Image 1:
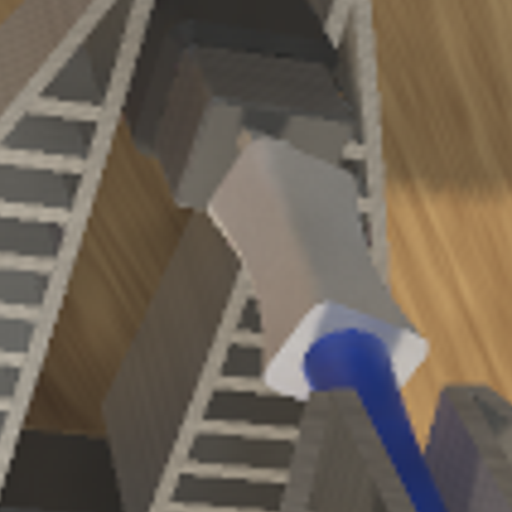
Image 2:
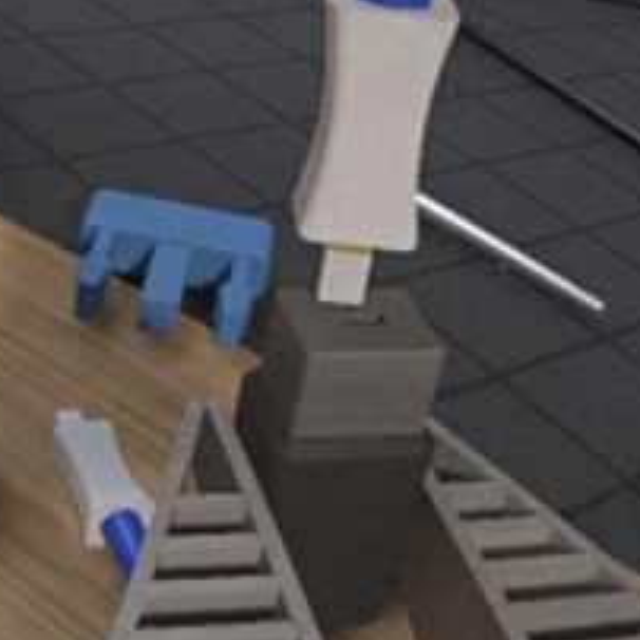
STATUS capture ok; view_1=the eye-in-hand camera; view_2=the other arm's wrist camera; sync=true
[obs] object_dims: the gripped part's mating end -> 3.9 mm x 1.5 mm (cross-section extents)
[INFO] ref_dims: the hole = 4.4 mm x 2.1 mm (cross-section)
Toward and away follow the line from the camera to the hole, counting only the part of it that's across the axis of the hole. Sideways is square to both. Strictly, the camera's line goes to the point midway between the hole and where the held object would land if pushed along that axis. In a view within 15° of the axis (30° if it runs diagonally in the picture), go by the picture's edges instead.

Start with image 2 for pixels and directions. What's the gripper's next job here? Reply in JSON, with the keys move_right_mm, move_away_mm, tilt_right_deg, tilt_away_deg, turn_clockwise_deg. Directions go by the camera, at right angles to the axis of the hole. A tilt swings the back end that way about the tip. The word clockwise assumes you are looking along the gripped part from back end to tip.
{"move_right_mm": 2.3, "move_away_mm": -1.6, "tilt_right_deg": 1, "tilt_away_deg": 1, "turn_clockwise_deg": -14}

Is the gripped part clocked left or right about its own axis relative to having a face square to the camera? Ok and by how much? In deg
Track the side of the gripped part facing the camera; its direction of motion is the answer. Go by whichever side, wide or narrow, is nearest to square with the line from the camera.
Unclear from this view: somewhere between 15 deg left and 18 deg right. A closer look or another angle would help.
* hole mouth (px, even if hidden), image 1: (265, 164)
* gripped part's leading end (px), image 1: (261, 141)
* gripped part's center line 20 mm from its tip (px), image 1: (321, 296)
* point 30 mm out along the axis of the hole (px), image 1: (369, 407)
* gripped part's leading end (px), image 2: (338, 297)
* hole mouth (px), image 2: (360, 317)
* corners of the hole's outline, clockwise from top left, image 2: (333, 311), (379, 311), (387, 324), (341, 324)
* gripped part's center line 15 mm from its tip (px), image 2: (368, 140)
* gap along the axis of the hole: 0.6 mm
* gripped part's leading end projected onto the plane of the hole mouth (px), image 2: (337, 303)
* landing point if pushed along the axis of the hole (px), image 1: (259, 137)

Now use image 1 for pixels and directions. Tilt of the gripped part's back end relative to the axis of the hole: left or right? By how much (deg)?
1 deg left
